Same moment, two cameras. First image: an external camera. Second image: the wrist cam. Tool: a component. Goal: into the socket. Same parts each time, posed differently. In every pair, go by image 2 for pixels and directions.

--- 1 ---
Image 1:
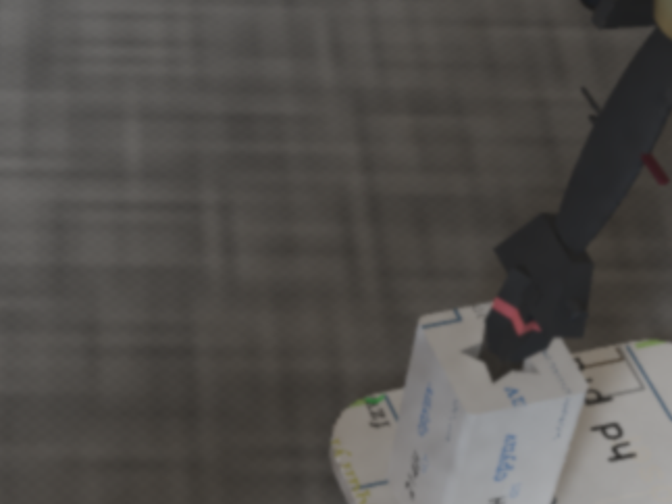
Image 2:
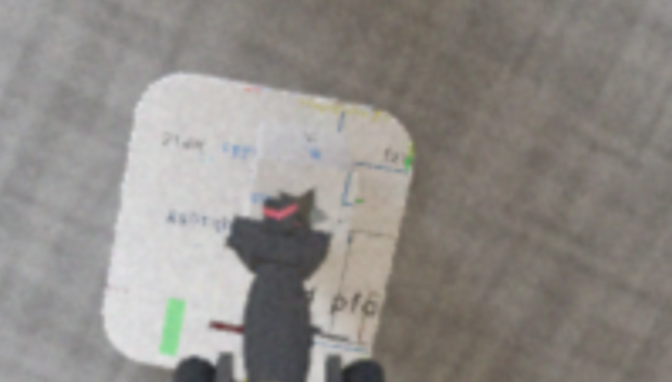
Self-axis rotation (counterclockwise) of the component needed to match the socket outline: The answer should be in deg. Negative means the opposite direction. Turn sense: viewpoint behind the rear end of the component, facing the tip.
1
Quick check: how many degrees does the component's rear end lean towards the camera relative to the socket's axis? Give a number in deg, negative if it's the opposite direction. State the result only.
-15
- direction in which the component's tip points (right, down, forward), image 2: [0.03, -0.39, 0.92]
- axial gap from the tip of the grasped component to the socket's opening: 4.6 mm

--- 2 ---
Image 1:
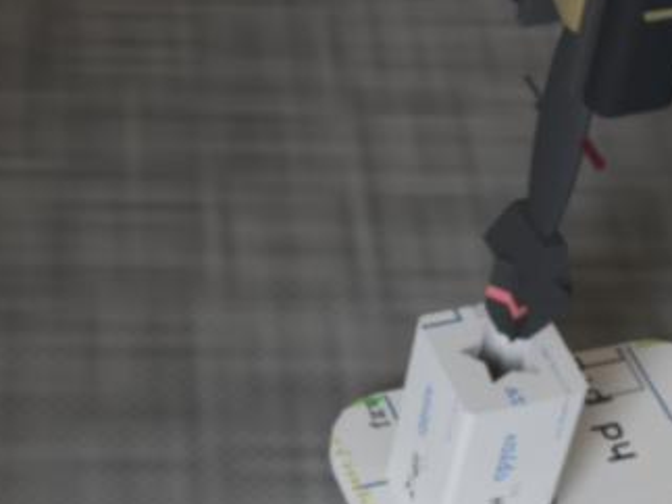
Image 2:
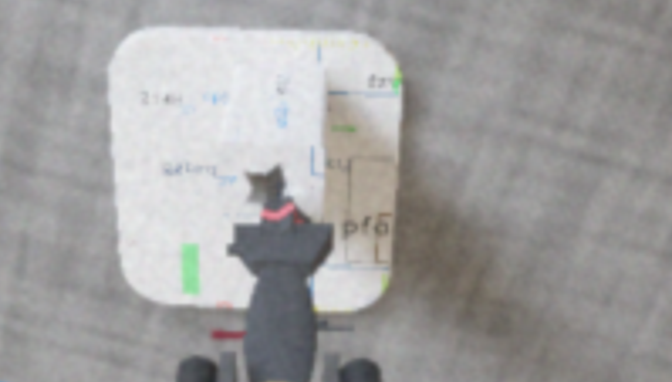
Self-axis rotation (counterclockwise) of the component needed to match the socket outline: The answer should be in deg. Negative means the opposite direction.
0
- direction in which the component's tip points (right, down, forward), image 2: [0.03, -0.39, 0.92]
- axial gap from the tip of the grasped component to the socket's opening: 0.7 mm

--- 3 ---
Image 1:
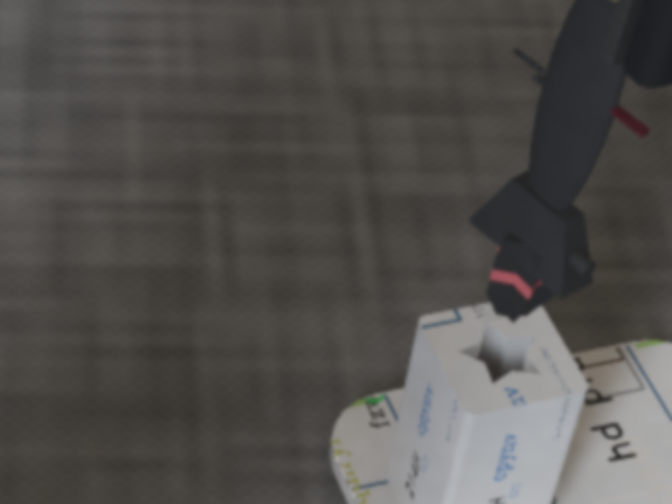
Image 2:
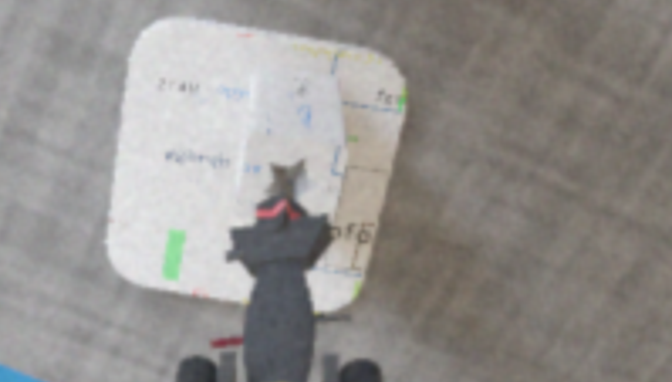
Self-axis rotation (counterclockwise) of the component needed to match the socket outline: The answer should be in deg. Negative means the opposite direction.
-21
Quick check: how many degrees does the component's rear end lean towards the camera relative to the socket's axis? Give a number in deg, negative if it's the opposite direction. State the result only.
-3
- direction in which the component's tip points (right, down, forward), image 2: [0.03, -0.40, 0.92]
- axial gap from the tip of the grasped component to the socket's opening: 10.5 mm

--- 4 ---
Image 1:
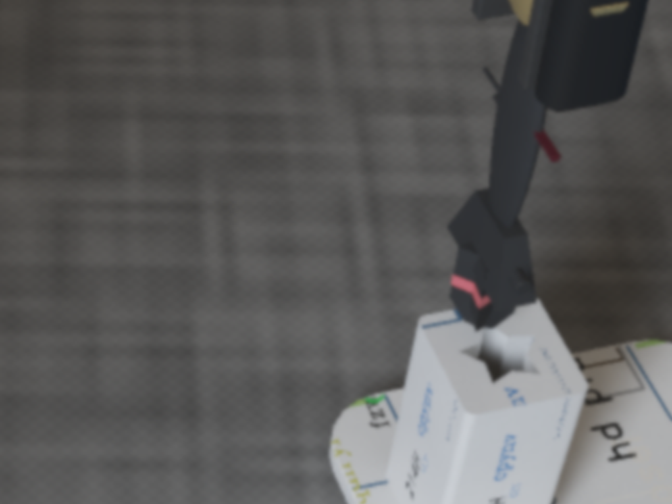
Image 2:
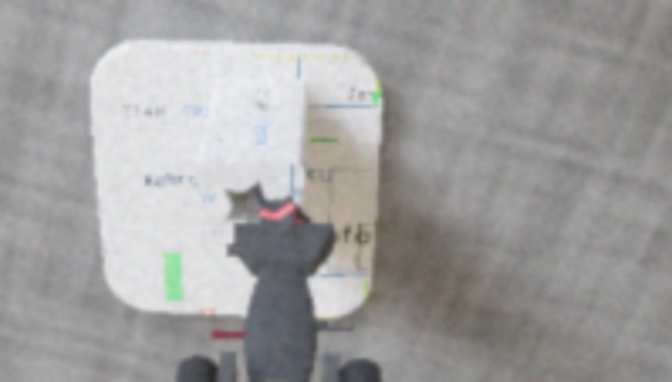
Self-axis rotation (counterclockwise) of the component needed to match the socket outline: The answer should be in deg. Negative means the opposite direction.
0
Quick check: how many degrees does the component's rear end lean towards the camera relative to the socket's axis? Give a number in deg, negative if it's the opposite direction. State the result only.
1
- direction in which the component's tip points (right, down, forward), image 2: [0.03, -0.39, 0.92]
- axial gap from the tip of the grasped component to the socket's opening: 0.2 mm

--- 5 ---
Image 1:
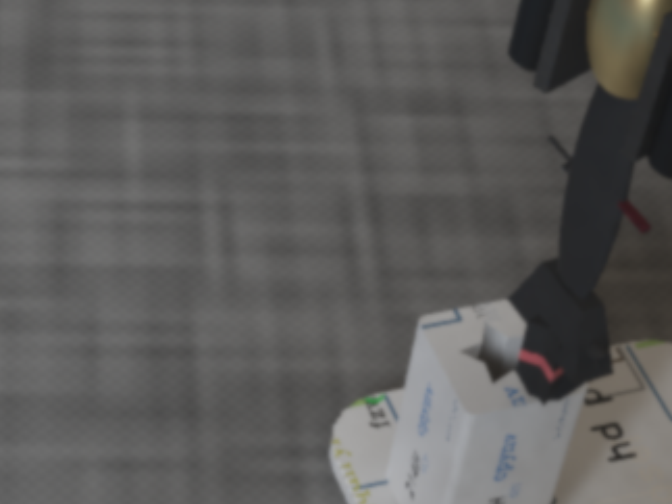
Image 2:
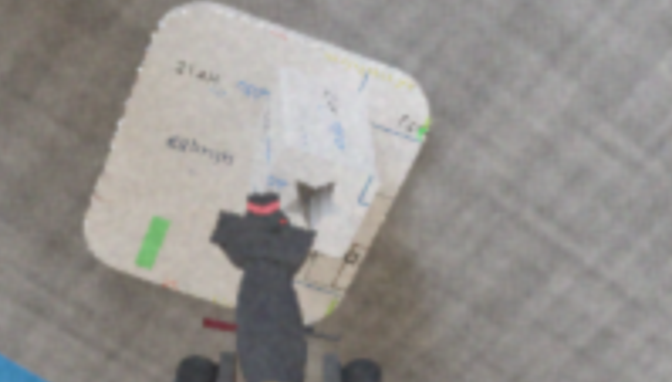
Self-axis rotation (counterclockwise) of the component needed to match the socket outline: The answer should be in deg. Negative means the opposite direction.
-6
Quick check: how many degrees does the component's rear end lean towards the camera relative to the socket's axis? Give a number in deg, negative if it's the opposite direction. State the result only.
-1
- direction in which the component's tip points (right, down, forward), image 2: [-0.03, -0.40, 0.91]
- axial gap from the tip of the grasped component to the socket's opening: 0.5 mm

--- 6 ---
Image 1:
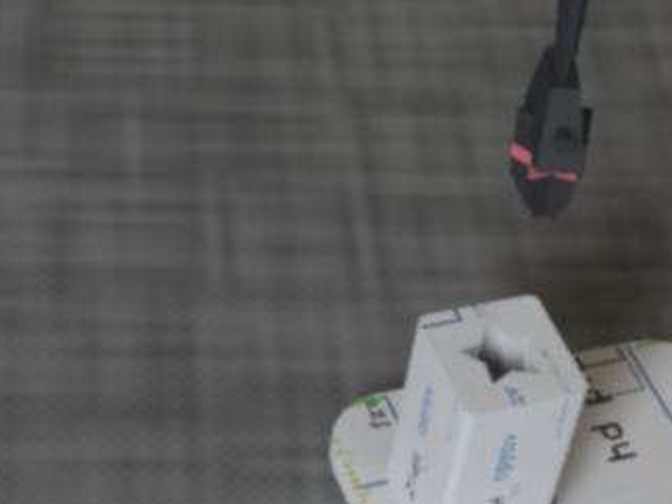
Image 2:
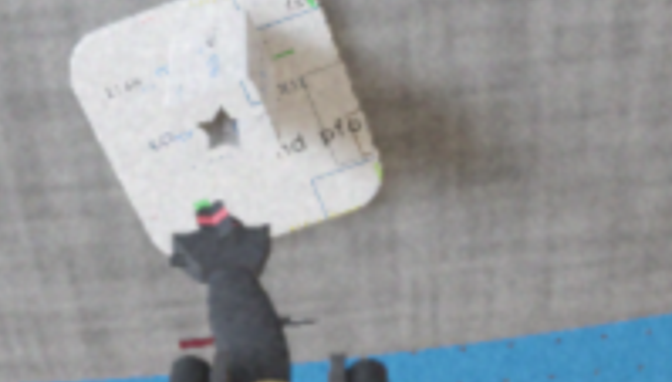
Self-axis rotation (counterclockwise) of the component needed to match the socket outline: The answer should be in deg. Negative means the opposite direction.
21
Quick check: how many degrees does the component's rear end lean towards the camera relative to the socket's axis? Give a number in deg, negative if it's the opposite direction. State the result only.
4
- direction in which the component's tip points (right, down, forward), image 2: [-0.18, -0.36, 0.91]
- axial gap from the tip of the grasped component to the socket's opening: 28.2 mm
